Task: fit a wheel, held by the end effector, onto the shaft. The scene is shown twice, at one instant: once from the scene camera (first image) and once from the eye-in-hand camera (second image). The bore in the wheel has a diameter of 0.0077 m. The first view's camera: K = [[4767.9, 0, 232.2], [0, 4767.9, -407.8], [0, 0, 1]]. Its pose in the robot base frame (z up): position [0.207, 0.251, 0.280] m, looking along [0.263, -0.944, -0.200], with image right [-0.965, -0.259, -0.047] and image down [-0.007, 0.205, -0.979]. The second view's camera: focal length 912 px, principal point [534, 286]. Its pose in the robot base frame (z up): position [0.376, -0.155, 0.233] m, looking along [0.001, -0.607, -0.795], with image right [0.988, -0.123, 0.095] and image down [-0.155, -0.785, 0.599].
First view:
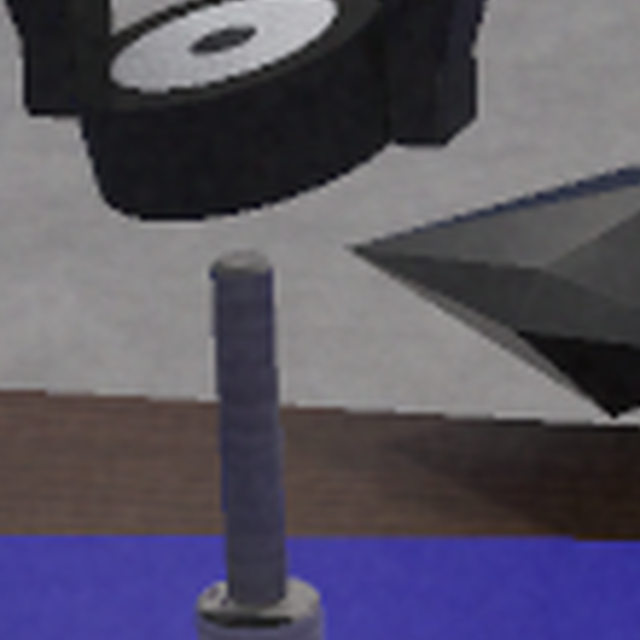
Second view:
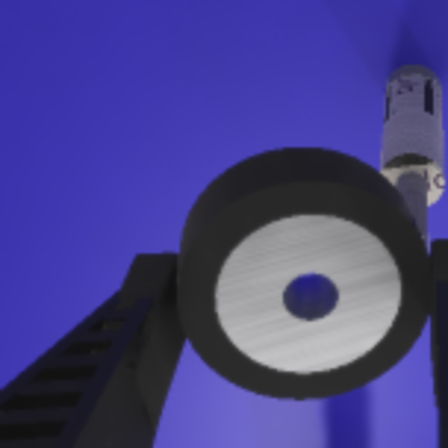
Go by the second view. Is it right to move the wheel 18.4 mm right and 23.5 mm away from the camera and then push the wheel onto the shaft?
No. Swing the wheel's rear end 10 deg left and 9 deg away from the camera, pivoting on its leading end. Then make that move, and guide it straight on.
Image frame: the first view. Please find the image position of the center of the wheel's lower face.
[257, 153]
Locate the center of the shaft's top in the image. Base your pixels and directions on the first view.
[241, 258]
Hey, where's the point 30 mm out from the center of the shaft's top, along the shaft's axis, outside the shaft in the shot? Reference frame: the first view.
[229, 11]
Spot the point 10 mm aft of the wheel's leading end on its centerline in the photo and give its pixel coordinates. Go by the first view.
[232, 70]
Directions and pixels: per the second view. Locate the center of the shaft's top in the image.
[409, 296]
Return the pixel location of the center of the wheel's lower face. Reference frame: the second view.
[303, 253]
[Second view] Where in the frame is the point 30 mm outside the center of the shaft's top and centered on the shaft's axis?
[406, 405]
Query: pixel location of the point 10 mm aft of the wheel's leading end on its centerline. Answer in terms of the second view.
[308, 284]
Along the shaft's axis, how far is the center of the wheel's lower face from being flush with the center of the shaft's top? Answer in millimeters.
22.5 mm
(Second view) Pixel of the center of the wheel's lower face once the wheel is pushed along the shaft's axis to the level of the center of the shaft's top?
[316, 179]
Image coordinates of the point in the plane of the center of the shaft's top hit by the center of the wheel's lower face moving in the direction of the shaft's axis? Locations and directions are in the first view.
[266, 347]
